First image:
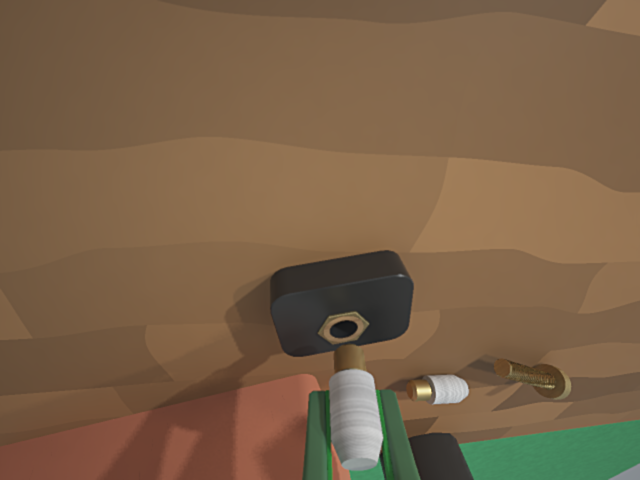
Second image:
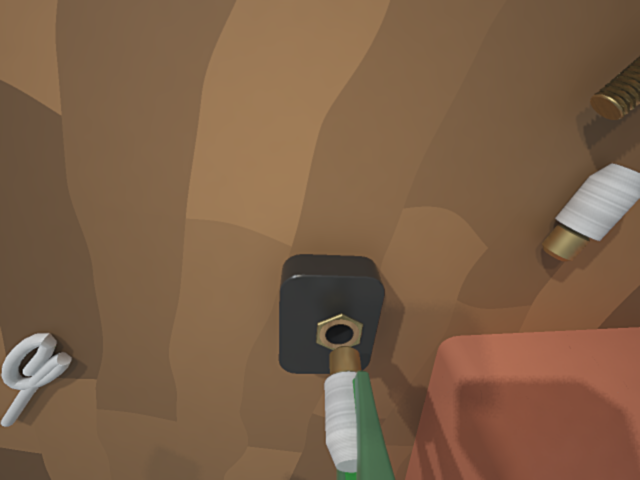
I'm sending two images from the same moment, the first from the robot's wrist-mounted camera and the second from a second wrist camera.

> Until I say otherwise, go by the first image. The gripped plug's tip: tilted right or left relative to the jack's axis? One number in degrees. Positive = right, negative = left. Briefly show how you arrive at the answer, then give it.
Tip at (348, 349)
30 mm back along its center line: (355, 426)
If it were straight, that would be at (366, 425)
The difference has a component of 10.6 px left
At about 2.86 px/mm, that's 10.6 / 2.86 = 3.7 mm
Its rear end leans asin(3.7 / 30) = 7° that way, so its tip points right
Answer: 7
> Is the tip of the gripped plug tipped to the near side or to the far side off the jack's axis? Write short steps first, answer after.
If it were straight, the gripped plug would be seen about 59° from end-on
It's seen about 57° from end-on
Its rear end leans 59 - 57 = 2° to the near side, so its tip points to the far side
Answer: Far side
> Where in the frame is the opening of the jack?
(343, 329)
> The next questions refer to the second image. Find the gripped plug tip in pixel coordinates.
(344, 351)
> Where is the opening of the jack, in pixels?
(339, 334)
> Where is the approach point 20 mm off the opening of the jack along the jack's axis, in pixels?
(344, 372)
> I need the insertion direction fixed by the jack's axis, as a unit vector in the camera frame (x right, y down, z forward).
[-0.05, -0.49, 0.87]
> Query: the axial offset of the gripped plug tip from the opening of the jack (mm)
9.8
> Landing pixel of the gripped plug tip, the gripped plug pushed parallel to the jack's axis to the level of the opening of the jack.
(341, 334)
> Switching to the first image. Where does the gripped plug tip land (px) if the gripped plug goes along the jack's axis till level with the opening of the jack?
(343, 330)
